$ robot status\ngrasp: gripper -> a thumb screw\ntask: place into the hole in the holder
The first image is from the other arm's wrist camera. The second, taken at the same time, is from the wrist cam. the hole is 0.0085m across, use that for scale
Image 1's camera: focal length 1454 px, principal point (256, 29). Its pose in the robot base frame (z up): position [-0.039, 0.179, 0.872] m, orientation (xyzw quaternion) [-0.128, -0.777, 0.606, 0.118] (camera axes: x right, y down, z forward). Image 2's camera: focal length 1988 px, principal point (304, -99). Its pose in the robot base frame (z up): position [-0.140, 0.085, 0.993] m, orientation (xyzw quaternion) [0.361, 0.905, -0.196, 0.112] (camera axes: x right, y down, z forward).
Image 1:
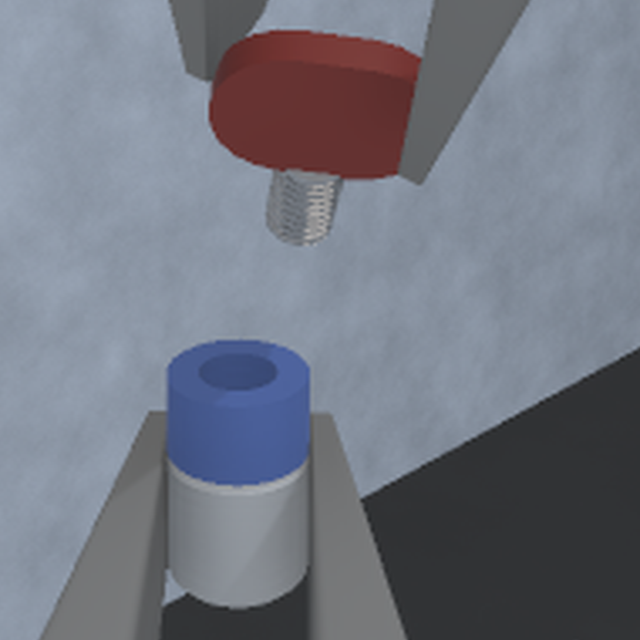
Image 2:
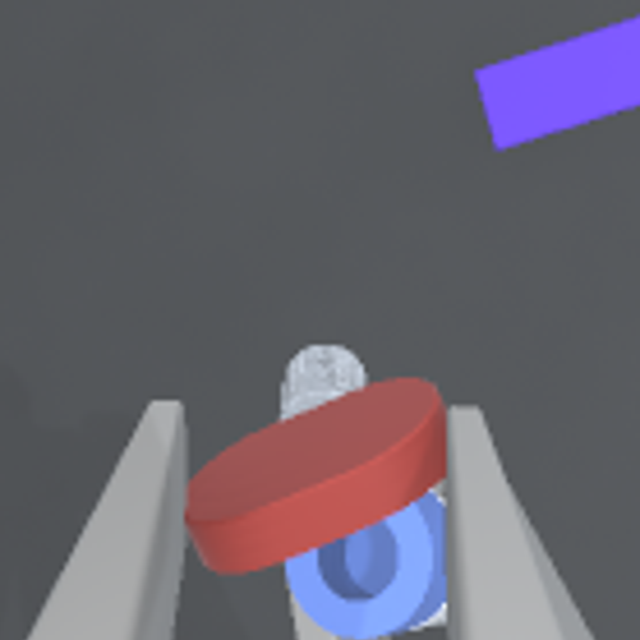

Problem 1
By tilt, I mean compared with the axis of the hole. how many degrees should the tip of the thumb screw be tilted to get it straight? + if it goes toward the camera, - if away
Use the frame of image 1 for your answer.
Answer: +30°
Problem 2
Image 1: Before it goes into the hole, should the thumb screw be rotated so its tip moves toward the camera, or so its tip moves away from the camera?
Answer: It should be rotated so its tip moves toward the camera.
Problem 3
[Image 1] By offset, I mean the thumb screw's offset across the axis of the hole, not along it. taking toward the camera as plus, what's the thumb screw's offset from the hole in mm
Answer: -14.5 mm
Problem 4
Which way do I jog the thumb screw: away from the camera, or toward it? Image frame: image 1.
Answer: toward
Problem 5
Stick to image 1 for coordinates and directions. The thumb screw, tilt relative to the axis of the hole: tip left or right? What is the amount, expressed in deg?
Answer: 7° left
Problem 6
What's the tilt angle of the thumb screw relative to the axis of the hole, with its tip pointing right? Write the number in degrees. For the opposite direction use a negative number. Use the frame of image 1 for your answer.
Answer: -7
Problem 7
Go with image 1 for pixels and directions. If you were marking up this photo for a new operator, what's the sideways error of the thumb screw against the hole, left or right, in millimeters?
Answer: Right, 6.6 mm
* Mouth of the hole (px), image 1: (238, 371)
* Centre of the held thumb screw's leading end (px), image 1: (298, 220)
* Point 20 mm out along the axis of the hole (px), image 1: (237, 194)
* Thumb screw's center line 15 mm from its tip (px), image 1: (318, 133)
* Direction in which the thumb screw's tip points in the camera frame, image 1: [-0.13, 0.71, 0.69]
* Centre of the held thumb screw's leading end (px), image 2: (325, 382)
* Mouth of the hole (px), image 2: (357, 555)
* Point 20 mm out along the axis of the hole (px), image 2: (279, 563)
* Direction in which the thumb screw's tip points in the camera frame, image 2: [0.04, -0.15, 0.99]
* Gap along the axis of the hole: 11.5 mm
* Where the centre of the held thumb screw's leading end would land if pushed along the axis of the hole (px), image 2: (367, 387)
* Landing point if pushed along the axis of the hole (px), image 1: (297, 313)
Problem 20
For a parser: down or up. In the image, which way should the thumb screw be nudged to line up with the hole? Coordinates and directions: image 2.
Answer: down
